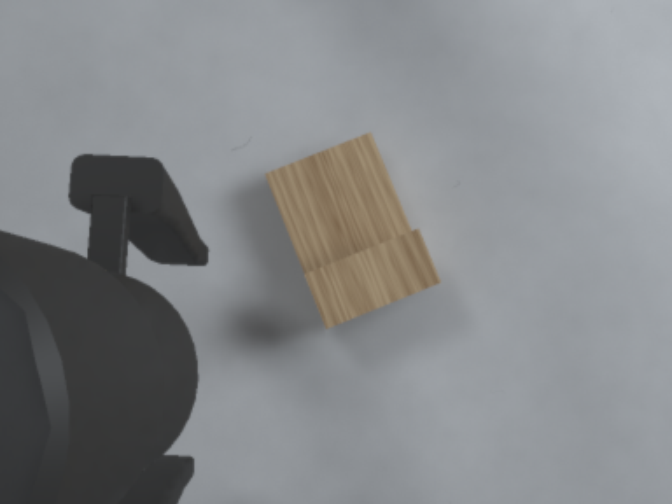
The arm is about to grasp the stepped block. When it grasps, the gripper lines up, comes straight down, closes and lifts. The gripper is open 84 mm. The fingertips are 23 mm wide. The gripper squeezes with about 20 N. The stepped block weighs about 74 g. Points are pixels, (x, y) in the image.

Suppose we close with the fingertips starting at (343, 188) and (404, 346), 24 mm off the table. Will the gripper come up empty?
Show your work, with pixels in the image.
Way in: clear.
The fingers overlap it by 17 mm from their tips.
Width at the pads: 27 mm
Once gripped, the pads press on it head-on.
Weight: about 74 g
Center of mass: (355, 245), 21 mm horizontally from the middle of where it's gripped
The pads can hold that.
Answer: No
